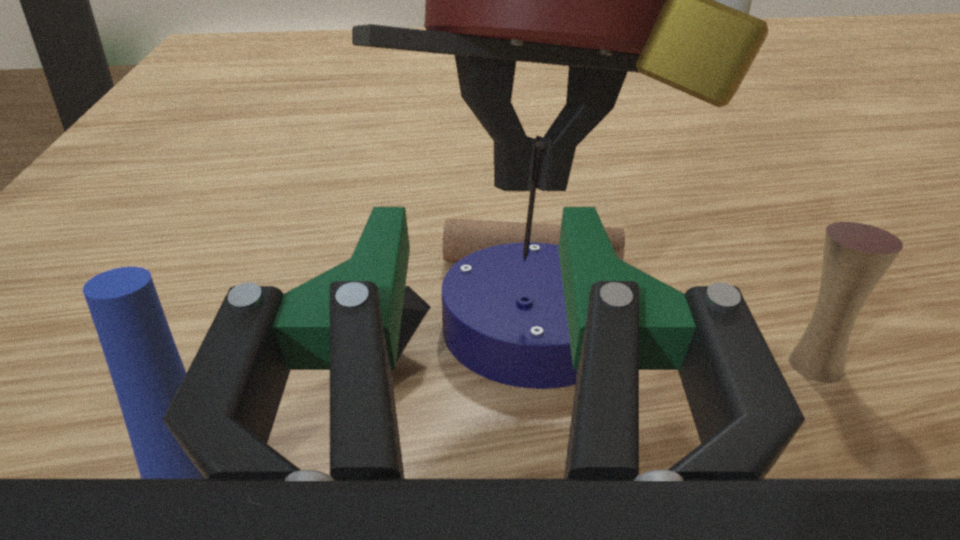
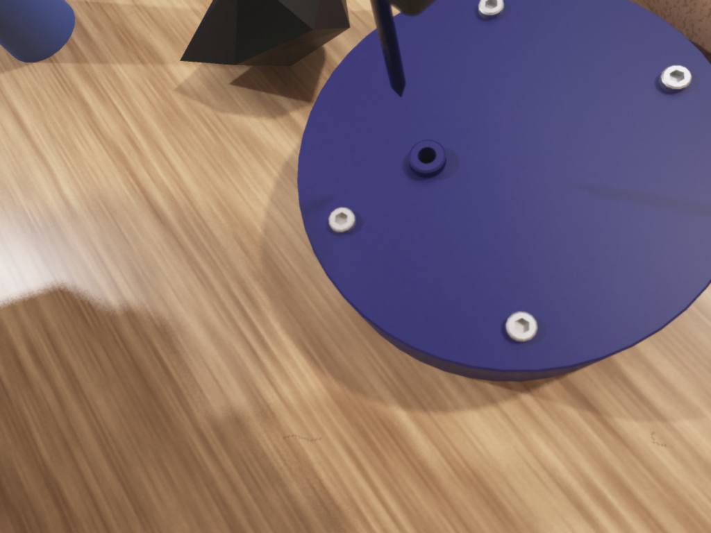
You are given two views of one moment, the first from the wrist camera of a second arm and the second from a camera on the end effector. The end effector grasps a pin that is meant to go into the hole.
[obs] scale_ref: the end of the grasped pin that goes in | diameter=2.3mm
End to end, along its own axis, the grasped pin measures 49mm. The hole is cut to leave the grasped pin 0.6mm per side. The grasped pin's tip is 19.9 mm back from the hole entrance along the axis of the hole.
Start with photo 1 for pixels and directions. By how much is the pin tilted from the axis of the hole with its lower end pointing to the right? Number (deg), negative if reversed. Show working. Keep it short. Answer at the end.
Lower end at (524, 261)
30 mm back along its center line: (532, 193)
If it were straight, that would be at (528, 191)
The difference has a component of 4.3 px to the right
At about 2.7 px/mm, that's 4.3 / 2.7 = 1.6 mm
Its top leans asin(1.6 / 30) = 3° that way, so its lower end points to the left
Answer: -3
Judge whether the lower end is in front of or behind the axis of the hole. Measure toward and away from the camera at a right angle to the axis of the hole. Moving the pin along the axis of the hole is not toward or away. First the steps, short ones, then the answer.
Photo 1: lower end at (524, 261), hole at (524, 299)
Photo 2: lower end at (400, 96), hole at (426, 155)
Let g be the gap along the axis, d the offset away from photo 1's camera, and s the offset to the right in photo 1
s ≈ -0.9 mm
In photo 1 it looks 15.0 mm out along the axis: 0.83 g + 0.56 d = 15.0
In photo 2 it looks -2.9 mm across the axis (right is positive): 0.97 d + 0.25 s = -2.9
Solving: g = 19.9 mm, d = -2.8 mm
Answer: In front
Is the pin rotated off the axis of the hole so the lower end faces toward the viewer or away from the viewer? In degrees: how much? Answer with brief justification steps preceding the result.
If it were straight, the pin would be seen about 60° from end-on
It's seen about 58° from end-on
Its top leans 60 - 58 = 2° toward the viewer, so its lower end points away from the viewer
Answer: Away, 2 degrees
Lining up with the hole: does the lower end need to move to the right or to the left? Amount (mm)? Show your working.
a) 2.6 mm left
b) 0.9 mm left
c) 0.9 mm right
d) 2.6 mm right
Lower end at (524, 261), hole at (524, 299)
Gap along the axis ≈ 19.9 mm
Pushed straight in, it lands at (522, 302)
Its miss has a component of 2.2 px to the left
Scale that way ≈ 2.41 px/mm
Offset = 2.2 / 2.41 = 0.9 mm
Answer: c
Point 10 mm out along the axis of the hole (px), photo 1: (525, 279)
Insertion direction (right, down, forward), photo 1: [-0.01, 0.86, 0.51]
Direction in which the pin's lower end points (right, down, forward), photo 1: [-0.06, 0.84, 0.54]
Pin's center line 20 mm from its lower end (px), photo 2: (381, 7)
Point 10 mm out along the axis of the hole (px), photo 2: (423, 127)
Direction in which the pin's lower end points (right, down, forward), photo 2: [0.20, 0.22, 0.95]
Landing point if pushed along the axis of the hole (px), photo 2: (411, 156)
